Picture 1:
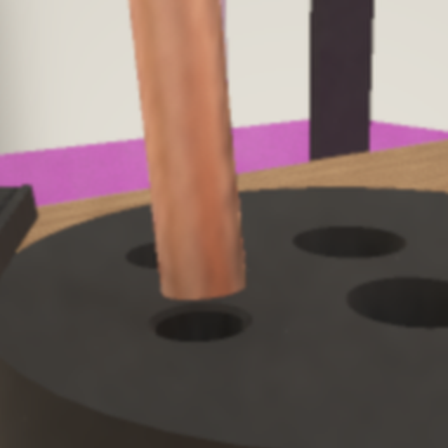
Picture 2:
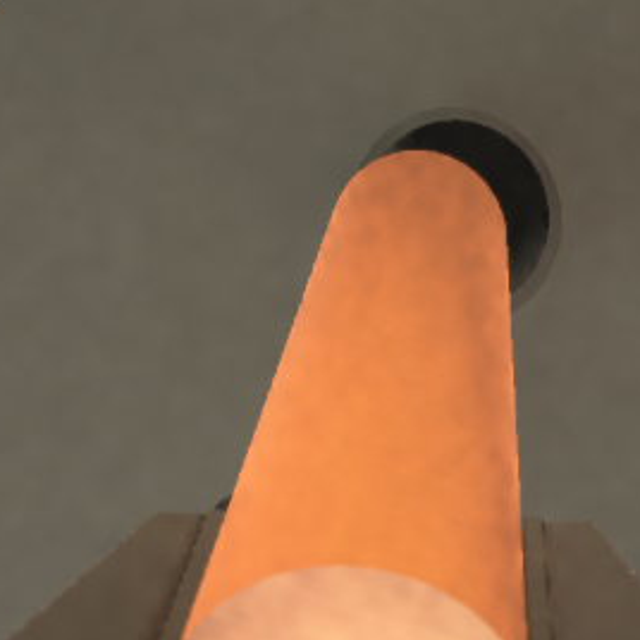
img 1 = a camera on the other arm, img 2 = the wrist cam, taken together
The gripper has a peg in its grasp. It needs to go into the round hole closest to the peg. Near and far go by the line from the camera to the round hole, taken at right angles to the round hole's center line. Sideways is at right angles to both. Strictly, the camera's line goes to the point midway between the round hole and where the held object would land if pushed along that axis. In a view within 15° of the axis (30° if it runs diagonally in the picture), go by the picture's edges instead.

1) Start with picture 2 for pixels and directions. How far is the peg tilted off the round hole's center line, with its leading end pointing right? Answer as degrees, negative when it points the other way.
-6.7
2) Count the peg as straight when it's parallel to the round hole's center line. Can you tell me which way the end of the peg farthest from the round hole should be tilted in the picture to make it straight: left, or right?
Left
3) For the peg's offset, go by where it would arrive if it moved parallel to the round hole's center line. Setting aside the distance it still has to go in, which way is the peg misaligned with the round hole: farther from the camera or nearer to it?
Farther
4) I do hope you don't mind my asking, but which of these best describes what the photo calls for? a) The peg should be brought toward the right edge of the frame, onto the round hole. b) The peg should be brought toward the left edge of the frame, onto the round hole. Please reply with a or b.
a
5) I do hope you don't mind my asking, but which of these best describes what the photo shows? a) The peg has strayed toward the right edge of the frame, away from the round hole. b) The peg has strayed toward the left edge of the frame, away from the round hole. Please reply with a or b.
b
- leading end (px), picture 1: (204, 288)
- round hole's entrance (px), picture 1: (200, 321)
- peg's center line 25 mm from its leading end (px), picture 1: (195, 203)
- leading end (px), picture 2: (418, 243)
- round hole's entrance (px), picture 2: (454, 222)
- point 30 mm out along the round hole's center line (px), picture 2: (418, 285)
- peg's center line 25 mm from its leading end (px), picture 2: (409, 301)
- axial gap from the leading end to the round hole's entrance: 11.4 mm
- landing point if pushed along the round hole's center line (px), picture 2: (431, 221)
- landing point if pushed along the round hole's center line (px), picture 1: (206, 324)
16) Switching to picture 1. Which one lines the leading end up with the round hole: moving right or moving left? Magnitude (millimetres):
1.6 mm left
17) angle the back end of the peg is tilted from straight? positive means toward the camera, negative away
-7.0°
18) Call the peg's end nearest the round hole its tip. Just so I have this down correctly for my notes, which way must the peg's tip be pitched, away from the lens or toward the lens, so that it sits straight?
Away
